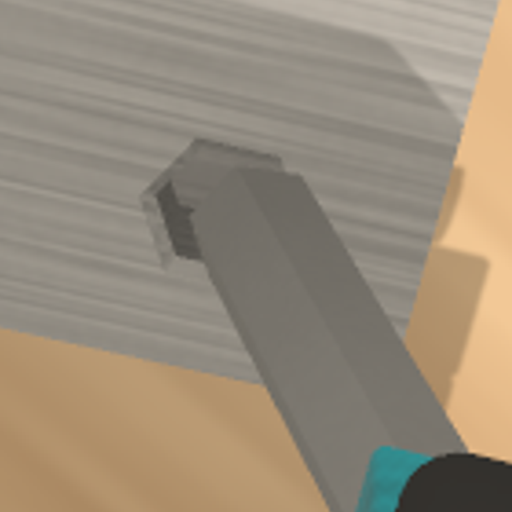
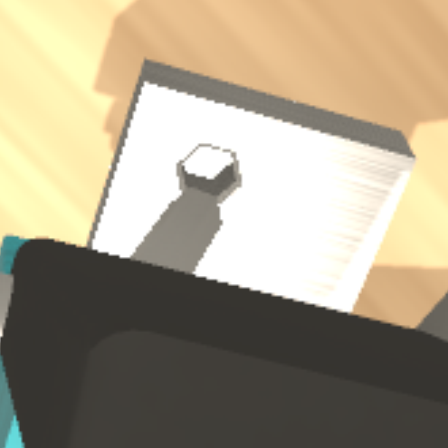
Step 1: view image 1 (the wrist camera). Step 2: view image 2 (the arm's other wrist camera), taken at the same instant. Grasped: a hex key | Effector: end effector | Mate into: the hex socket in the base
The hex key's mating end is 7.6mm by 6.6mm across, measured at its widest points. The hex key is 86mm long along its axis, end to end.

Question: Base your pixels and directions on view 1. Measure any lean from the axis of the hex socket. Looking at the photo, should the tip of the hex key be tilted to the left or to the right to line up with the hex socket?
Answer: To the right.
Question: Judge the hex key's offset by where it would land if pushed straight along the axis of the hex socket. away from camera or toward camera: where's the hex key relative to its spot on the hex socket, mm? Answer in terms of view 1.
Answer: toward camera, 2.6 mm
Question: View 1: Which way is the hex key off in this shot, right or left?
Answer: It's off to the right.
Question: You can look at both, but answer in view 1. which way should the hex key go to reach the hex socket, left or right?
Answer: left
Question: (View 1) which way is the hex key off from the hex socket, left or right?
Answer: right
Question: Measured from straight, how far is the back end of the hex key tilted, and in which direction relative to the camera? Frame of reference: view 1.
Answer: 3.4°, away from the camera
